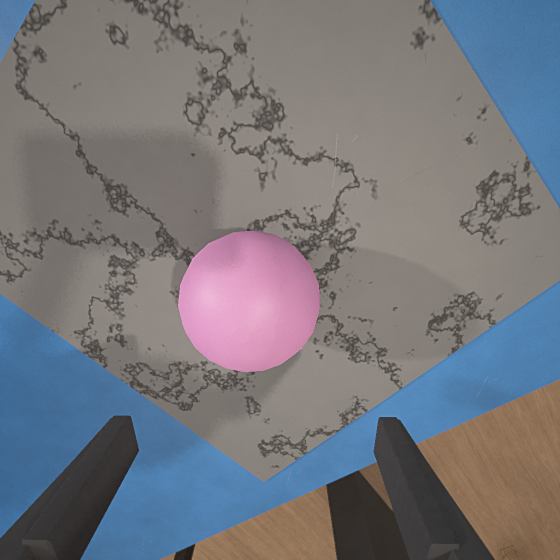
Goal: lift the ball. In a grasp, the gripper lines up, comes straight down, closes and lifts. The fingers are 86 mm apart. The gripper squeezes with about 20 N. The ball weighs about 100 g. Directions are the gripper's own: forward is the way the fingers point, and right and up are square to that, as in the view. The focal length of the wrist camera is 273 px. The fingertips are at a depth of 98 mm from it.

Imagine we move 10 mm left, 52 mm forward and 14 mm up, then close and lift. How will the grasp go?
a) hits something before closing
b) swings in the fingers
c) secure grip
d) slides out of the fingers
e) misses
c
